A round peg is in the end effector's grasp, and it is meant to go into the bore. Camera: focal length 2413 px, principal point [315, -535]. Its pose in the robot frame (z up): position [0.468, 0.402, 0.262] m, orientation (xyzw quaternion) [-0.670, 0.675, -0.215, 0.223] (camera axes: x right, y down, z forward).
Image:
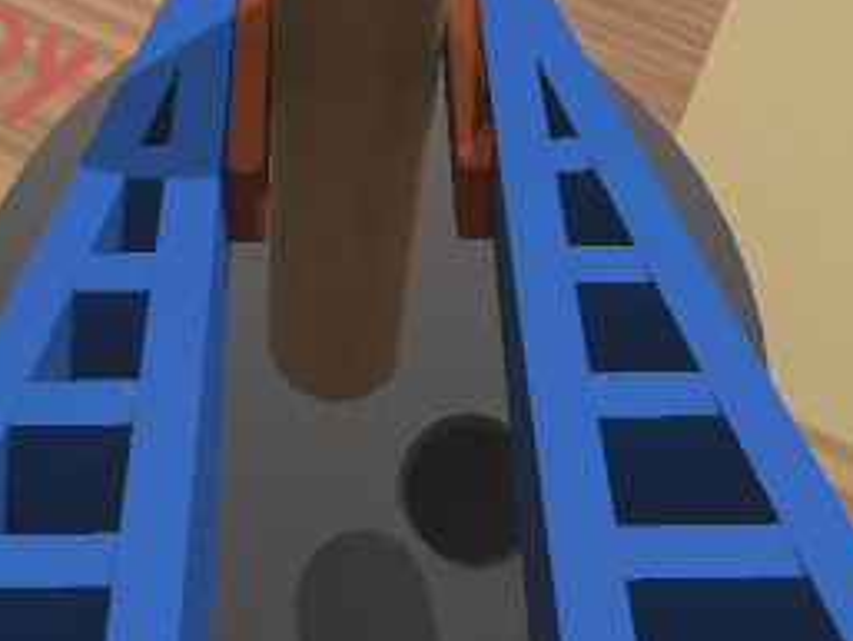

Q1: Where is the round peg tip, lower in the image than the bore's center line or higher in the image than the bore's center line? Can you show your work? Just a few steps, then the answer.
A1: Bottom at [336, 332], bore at [471, 491]
Gap along the axis ≈ 21.2 mm
Pushed straight in, it lands at [338, 410]
Its miss has a component of 81.3 px up in the image
Scale that way ≈ 12.98 px/mm
Offset = 81.3 / 12.98 = 6.3 mm
Answer: higher

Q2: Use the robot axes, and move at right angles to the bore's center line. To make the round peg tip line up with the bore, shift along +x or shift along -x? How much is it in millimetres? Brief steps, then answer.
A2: Move right ≈ 10.6 mm, along [0.00, -1.00, 0.00]
Move down in the image ≈ 6.3 mm, along [-1.00, 0.00, 0.00]
x: 10.6 × 0.0 + 6.3 × -1.0 = -6.3 mm
Answer: 6.3 mm -x

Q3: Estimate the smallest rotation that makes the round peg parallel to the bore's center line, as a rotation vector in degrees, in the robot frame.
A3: [-2, -6, 0]

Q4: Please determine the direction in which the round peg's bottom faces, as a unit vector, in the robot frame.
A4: [-0.11, 0.04, -0.99]

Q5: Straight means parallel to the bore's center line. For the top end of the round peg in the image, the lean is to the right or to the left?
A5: right

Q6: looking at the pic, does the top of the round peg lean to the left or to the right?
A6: right

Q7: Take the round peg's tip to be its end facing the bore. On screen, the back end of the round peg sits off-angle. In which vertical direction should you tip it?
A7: Down

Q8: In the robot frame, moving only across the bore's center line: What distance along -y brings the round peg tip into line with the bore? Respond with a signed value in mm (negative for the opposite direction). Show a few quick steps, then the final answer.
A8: Move right ≈ 10.6 mm, along [0.00, -1.00, 0.00]
Move down in the image ≈ 6.3 mm, along [-1.00, 0.00, 0.00]
y: 10.6 × -1.0 + 6.3 × 0.0 = -10.6 mm
Answer: +10.6

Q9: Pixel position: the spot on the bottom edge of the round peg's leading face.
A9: [337, 402]

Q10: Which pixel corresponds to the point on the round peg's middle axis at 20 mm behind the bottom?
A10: [345, 212]

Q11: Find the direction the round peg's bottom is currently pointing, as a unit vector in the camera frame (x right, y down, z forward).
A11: [-0.02, 0.68, 0.74]

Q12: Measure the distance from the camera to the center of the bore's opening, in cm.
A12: 21.0 cm
